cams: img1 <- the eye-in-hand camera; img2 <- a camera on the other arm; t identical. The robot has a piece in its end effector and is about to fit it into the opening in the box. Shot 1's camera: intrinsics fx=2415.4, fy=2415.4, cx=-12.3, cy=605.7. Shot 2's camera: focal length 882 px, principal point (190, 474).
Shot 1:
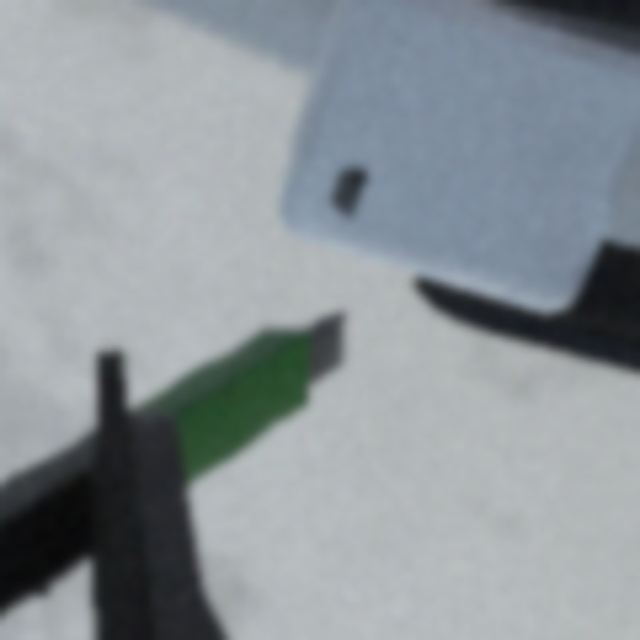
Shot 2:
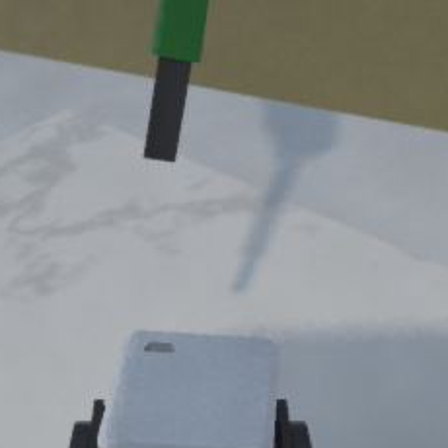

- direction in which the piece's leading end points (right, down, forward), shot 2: [-0.18, 0.86, 0.48]
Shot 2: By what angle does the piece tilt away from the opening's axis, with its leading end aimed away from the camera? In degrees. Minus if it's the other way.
-17
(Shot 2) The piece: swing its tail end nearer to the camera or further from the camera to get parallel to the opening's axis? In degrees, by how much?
17 deg nearer
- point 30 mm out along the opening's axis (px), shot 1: (328, 353)
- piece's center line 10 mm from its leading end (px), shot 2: (172, 69)
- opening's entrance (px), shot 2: (159, 347)
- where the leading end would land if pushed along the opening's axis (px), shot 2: (165, 347)
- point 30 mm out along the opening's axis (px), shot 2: (151, 147)
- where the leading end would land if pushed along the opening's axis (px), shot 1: (351, 182)
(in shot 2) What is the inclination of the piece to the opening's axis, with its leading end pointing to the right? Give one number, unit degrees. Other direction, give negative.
-12
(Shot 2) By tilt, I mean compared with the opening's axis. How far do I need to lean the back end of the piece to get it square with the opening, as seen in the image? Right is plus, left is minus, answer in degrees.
-12°
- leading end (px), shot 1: (333, 336)
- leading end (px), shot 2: (157, 158)
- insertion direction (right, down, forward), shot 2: [0.01, 0.69, 0.72]
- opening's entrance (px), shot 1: (348, 190)
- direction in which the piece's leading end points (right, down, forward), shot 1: [0.42, -0.29, 0.86]
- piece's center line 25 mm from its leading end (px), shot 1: (217, 411)
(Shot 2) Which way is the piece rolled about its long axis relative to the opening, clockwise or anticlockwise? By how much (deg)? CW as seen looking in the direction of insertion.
20 deg anticlockwise
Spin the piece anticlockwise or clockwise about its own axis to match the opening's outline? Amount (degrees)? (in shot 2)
20 deg clockwise
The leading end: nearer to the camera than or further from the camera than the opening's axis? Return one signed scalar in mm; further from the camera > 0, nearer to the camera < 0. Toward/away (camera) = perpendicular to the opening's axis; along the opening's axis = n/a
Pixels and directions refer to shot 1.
-0.8
